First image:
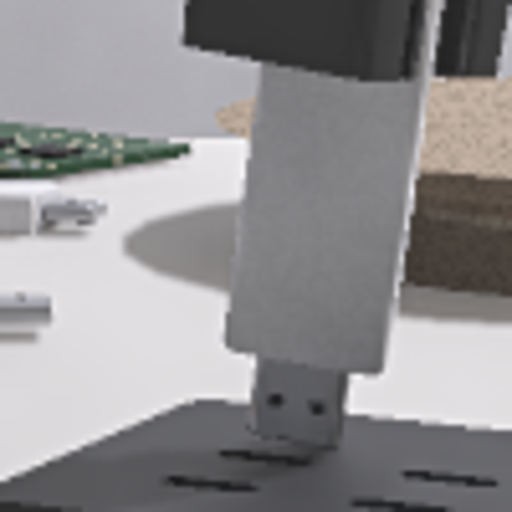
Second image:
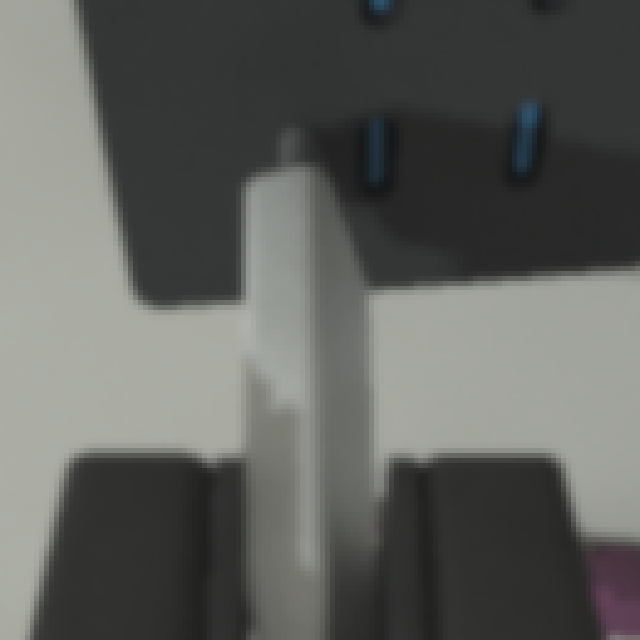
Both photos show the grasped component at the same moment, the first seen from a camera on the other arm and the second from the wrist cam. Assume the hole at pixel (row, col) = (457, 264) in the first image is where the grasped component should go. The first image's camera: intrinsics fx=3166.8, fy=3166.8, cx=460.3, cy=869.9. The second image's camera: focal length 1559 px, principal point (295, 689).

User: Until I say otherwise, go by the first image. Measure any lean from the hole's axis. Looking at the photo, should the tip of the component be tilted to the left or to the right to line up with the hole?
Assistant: To the right.

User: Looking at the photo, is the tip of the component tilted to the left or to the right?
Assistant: To the left.

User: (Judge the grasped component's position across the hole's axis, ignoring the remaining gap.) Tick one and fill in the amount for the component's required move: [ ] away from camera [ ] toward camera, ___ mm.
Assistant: Toward camera, 4.4 mm

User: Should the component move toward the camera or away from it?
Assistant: toward

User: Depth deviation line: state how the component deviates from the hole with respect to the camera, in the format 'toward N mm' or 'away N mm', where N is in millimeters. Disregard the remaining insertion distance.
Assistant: away 4.4 mm

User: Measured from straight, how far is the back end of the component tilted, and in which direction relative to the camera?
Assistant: 2°, away from the camera

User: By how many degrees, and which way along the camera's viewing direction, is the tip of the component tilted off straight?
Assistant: 2° toward the camera

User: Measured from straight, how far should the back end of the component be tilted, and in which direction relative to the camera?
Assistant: 2°, toward the camera

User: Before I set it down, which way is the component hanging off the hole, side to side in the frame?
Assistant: Right

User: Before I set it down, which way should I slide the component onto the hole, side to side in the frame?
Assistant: Left

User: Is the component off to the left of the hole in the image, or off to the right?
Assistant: It's off to the right.
